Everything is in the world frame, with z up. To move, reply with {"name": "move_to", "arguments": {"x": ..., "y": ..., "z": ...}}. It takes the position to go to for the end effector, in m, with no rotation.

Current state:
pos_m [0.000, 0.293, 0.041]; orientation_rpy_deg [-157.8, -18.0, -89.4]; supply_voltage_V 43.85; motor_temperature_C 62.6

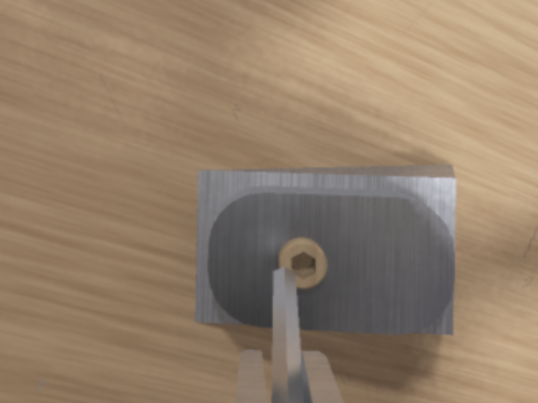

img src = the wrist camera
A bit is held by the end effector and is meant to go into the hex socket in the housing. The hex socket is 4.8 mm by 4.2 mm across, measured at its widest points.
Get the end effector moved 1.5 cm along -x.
{"name": "move_to", "arguments": {"x": -0.015, "y": 0.293, "z": 0.041}}
